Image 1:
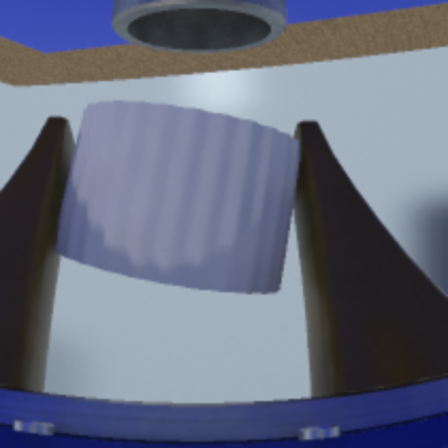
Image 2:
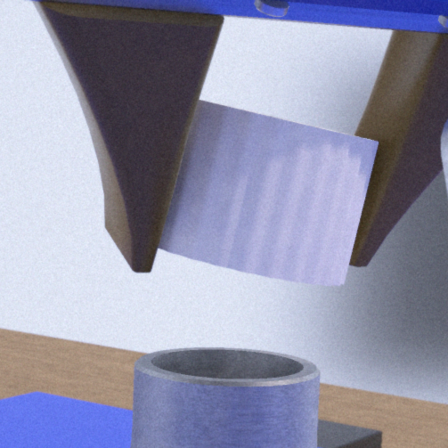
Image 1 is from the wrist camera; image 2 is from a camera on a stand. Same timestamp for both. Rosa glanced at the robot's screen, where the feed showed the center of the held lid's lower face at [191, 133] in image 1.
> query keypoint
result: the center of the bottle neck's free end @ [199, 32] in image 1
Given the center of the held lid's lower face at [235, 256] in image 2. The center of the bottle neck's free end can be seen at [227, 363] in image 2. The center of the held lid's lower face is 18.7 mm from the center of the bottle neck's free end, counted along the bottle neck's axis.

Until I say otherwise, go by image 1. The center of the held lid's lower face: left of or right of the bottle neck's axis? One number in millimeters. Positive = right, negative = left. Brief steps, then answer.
Leading end at [191, 133], bottle neck at [199, 32]
Gap along the axis ≈ 18.7 mm
Pushed straight on, it lands at [192, 33]
Its miss has a component of 6.4 px left
Scale that way ≈ 5.36 px/mm
Offset = 6.4 / 5.36 = 1.2 mm
=> -1.2

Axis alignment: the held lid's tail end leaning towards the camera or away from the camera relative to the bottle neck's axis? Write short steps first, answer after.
If it were straight, the held lid would be seen about 85° from end-on
It's seen about 79° from end-on
Its tail end leans 85 - 79 = 6° towards the camera, so its leading end points away from the camera
=> towards

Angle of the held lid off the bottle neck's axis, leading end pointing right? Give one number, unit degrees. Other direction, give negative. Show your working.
Leading end at [191, 133]
20 mm back along its center line: [171, 243]
If it were straight, that would be at [189, 244]
The difference has a component of 18.3 px left
At about 5.78 px/mm, that's 18.3 / 5.78 = 3.2 mm
Its tail end leans asin(3.2 / 20) = 9° that way, so its leading end points right
=> +9

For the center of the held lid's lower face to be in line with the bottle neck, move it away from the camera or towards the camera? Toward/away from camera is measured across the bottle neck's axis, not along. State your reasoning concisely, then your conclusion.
Image 1: leading end at [191, 133], bottle neck at [199, 32]
Image 2: leading end at [235, 256], bottle neck at [227, 363]
Let g be the gap along the axis, d the offset away from image 1's camera, and s the offset to the right in image 1
s ≈ -1.2 mm
In image 1 it looks 18.2 mm out along the axis: 0.96 g + 0.29 d = 18.2
In image 2 it looks 0.5 mm across the axis (right is positive): -0.53 d - 0.85 s = 0.5
Solving: g = 18.7 mm, d = 1.0 mm
=> towards
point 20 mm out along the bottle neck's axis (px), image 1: [198, 140]
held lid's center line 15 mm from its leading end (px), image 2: [255, 173]
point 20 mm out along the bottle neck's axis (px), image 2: [232, 250]
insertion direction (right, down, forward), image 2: [-0.05, 0.99, 0.11]
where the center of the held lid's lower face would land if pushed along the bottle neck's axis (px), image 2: [230, 362]
